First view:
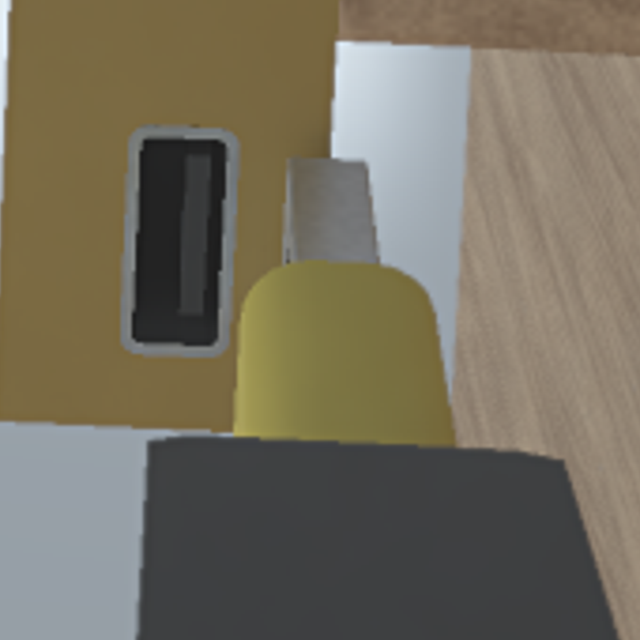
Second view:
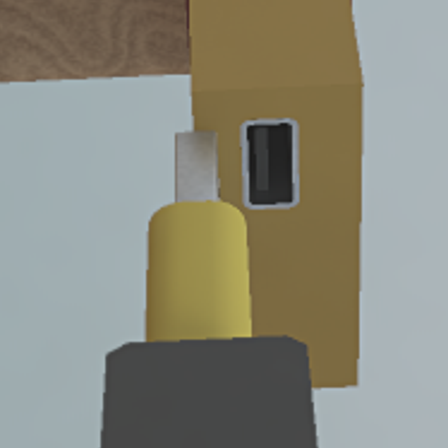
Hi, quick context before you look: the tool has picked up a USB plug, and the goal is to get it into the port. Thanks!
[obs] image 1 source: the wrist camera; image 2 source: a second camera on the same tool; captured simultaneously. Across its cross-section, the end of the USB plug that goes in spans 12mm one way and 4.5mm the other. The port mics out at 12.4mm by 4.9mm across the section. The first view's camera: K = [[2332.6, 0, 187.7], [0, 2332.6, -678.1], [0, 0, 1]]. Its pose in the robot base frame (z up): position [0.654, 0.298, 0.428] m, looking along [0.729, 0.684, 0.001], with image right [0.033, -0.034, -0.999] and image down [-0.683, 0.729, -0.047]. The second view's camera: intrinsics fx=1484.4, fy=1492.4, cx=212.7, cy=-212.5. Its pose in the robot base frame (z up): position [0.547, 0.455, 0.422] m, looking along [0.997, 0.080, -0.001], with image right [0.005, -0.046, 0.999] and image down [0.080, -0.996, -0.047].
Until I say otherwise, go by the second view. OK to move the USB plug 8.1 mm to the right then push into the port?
No. Tilt the USB plug's tail end 4° away from the viewer, pivoting on its tip. Then make that move, and slide it straight in.
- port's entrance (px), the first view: (179, 241)
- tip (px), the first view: (321, 252)
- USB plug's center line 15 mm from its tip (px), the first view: (336, 425)
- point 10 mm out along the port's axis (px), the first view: (177, 338)
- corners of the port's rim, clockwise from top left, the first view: (140, 135), (227, 139), (217, 346), (131, 342)
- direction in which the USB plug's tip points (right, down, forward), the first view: [0.01, -0.19, 0.98]
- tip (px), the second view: (198, 172)
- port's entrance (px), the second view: (270, 164)
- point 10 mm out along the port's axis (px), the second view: (275, 235)
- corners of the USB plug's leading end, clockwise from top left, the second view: (174, 130), (216, 128), (220, 212), (180, 213)
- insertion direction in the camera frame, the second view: [-0.02, -0.53, 0.85]
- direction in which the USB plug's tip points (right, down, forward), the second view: [-0.02, -0.46, 0.89]
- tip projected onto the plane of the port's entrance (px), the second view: (197, 168)
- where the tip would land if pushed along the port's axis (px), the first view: (321, 247)
